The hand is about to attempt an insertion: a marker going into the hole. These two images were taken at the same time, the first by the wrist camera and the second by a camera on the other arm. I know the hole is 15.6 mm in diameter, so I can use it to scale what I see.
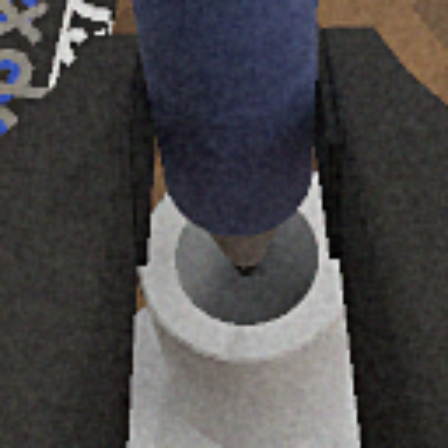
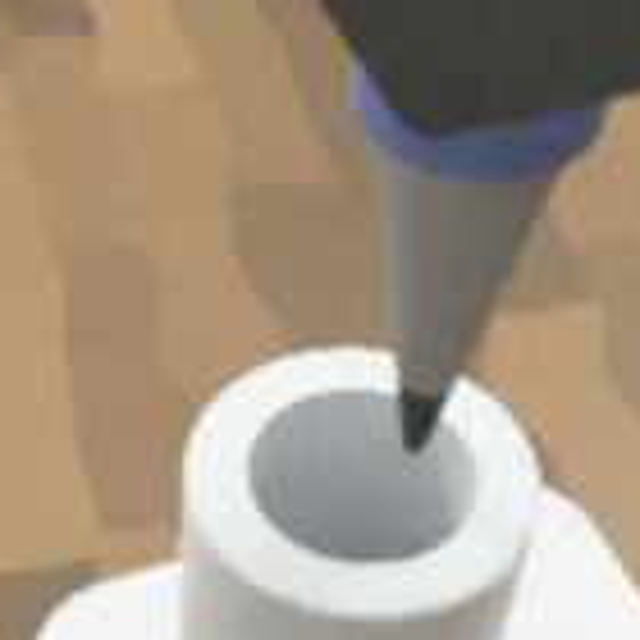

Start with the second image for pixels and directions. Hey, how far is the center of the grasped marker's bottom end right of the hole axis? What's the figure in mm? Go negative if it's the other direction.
3
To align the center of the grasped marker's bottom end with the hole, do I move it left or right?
Left
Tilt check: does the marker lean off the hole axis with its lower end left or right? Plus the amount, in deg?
0.2° right
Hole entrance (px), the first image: (246, 257)
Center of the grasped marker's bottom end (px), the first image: (246, 271)
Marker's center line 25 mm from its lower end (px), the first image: (239, 179)
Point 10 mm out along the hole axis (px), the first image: (243, 224)
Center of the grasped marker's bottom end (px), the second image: (413, 446)
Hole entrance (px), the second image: (361, 473)
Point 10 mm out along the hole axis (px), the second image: (378, 370)
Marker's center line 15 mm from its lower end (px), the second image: (445, 276)
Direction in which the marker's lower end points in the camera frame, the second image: [0.04, 0.63, 0.78]
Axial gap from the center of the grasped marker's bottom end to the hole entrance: 4 mm
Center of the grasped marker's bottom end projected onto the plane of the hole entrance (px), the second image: (405, 486)
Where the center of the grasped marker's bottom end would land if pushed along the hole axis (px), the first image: (247, 283)
